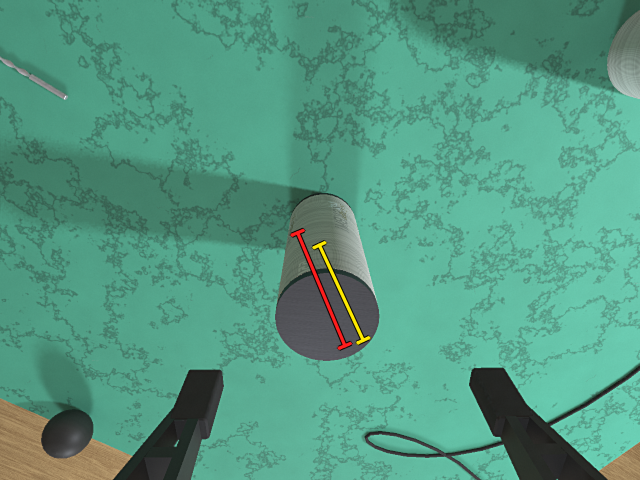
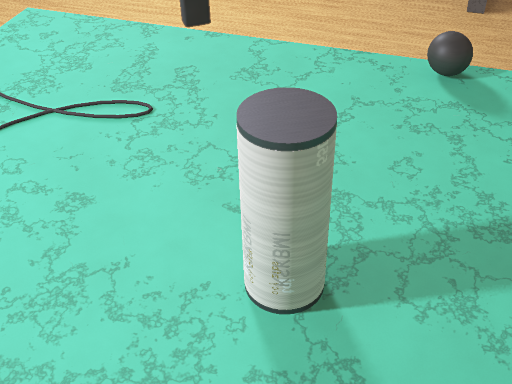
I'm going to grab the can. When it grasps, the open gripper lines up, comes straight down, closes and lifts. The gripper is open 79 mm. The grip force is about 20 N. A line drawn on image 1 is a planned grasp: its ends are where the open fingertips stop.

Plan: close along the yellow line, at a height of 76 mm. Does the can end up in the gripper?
No

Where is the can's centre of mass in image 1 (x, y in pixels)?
(324, 260)
